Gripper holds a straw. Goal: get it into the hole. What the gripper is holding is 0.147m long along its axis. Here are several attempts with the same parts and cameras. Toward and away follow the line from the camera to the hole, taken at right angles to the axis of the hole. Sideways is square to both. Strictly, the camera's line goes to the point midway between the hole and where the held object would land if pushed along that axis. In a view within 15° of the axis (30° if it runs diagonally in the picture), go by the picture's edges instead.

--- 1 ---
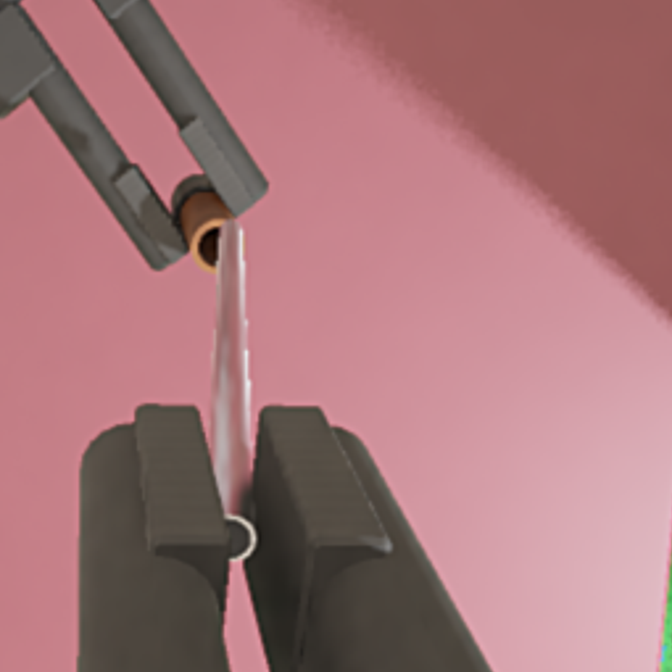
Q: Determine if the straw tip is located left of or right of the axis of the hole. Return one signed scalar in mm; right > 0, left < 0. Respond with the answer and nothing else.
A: 4.2
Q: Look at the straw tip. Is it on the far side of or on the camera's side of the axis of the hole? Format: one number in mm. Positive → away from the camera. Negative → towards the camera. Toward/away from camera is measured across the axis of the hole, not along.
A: -7.0
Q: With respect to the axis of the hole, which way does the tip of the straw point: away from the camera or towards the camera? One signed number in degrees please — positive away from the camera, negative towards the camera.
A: 6
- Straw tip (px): [230, 230]

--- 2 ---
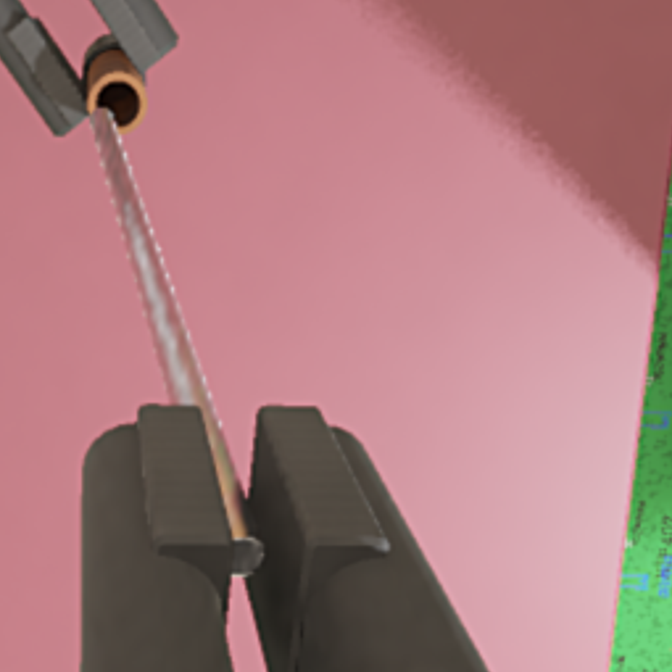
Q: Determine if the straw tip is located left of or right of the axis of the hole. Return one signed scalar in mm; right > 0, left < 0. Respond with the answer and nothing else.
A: -3.9
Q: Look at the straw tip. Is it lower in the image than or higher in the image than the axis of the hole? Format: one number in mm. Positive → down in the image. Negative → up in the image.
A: 0.6
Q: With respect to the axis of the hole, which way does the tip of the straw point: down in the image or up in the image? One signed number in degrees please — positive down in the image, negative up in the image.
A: -3
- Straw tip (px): [101, 119]

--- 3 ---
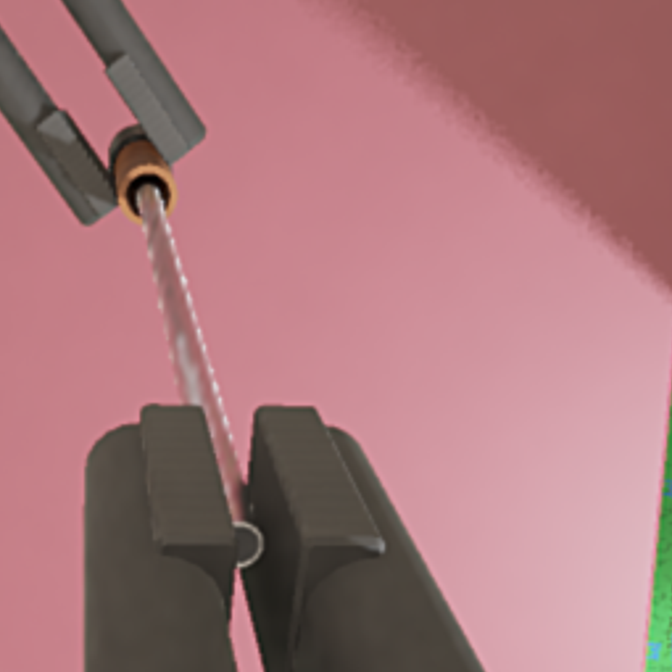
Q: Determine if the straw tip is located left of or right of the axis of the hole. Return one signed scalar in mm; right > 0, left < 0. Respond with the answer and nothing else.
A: 0.0
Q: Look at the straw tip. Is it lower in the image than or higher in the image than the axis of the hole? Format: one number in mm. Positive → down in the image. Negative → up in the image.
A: 0.0
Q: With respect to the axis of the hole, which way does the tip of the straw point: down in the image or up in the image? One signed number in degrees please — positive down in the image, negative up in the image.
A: 0
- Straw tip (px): [148, 196]
